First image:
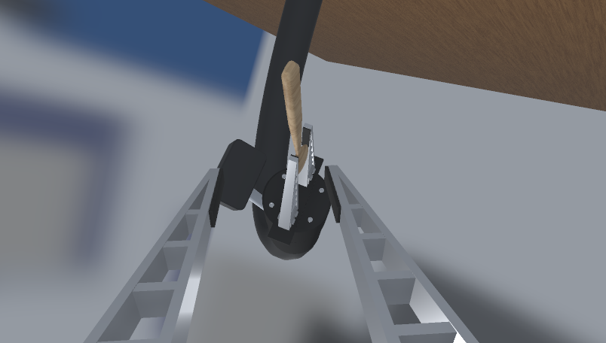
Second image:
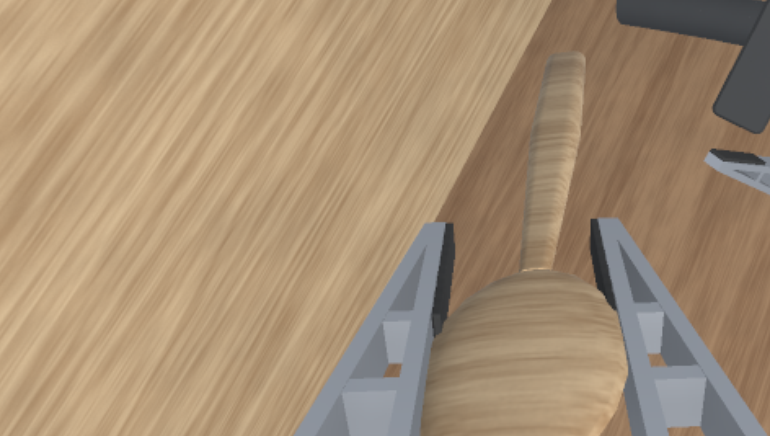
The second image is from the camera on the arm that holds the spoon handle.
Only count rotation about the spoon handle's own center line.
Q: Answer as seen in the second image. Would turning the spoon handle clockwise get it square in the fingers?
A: Yes
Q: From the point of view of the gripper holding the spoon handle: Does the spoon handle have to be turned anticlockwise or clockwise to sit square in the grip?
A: Clockwise
